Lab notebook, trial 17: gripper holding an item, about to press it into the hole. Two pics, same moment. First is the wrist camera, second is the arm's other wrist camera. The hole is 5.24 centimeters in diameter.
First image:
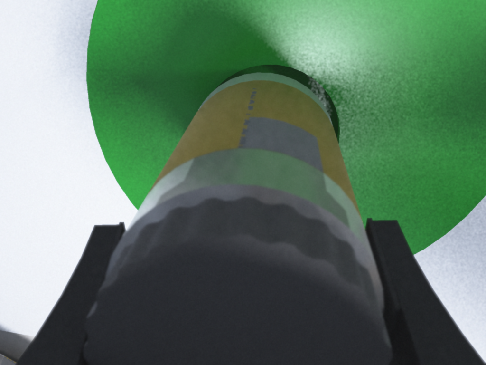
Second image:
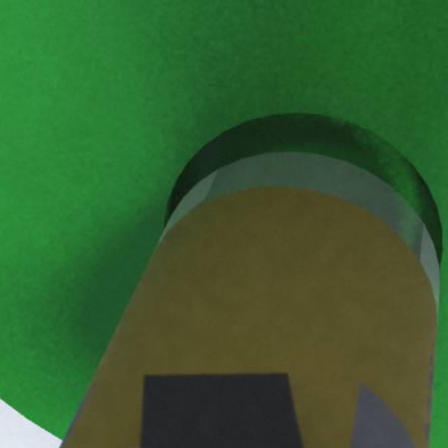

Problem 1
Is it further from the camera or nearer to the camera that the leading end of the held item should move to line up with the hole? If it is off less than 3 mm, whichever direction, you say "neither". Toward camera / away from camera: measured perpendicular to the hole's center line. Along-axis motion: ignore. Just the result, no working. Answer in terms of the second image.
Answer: neither
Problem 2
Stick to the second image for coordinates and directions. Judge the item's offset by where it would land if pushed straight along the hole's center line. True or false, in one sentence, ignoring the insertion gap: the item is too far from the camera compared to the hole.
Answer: True, it is too far from the camera.
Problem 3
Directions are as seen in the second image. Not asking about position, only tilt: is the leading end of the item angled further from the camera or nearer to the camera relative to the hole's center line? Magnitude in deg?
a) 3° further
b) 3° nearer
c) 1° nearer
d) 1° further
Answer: b
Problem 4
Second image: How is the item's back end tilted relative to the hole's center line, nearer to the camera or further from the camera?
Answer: further
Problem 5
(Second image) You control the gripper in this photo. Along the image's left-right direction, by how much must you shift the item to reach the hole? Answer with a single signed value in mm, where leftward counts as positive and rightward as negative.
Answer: +1.0 mm
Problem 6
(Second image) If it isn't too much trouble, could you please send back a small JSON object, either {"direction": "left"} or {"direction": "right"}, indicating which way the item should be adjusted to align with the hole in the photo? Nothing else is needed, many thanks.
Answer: {"direction": "left"}
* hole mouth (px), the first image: (268, 135)
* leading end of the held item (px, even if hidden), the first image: (262, 142)
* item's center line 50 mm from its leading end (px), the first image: (254, 204)
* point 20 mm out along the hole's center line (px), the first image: (269, 155)
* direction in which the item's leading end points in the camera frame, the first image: [0.08, -0.40, 0.91]
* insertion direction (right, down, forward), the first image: [0.03, -0.41, 0.91]
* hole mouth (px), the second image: (298, 247)
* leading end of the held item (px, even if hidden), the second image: (296, 275)
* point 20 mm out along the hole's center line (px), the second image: (284, 301)
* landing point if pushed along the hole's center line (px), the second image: (301, 258)
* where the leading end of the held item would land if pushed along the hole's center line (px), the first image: (262, 137)
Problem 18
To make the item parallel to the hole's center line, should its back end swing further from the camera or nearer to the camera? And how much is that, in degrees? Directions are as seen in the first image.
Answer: further, 1°
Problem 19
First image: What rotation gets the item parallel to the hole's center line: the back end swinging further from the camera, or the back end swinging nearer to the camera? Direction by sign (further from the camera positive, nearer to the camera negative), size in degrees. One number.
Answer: +1
